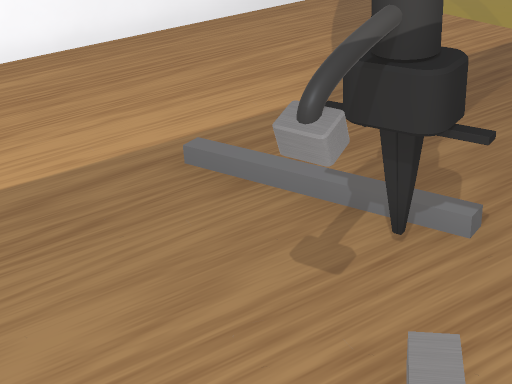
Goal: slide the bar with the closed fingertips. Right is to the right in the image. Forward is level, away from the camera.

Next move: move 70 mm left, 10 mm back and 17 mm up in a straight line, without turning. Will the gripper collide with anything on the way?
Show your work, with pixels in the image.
Path of the gripper's tip: (398, 232) to (304, 223)
Height above the table: 9 mm to 26 mm
Nothing is in the way.
Answer: No
